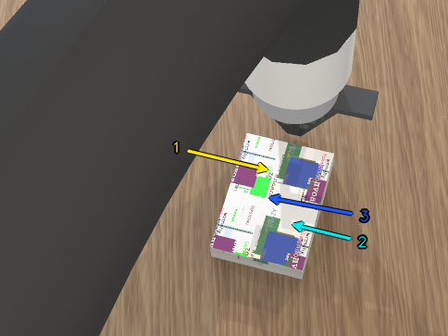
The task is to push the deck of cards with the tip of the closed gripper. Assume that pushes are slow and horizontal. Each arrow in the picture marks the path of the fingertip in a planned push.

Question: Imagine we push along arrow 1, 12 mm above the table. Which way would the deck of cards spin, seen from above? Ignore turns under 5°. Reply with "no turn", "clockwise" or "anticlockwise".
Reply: clockwise
